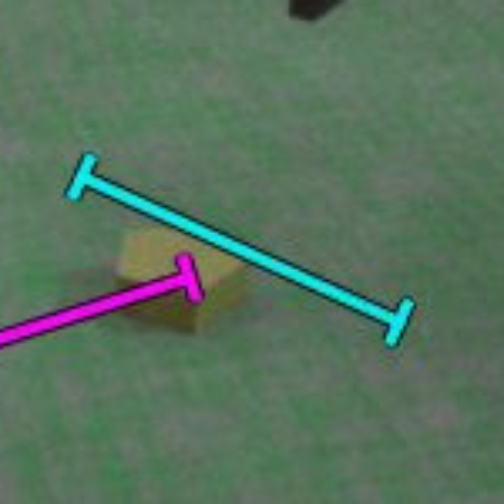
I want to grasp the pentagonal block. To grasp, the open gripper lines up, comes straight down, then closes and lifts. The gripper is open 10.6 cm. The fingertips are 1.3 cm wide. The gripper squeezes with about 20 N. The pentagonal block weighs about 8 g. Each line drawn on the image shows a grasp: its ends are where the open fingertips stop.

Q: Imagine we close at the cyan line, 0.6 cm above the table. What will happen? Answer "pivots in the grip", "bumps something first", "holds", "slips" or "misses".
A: slips
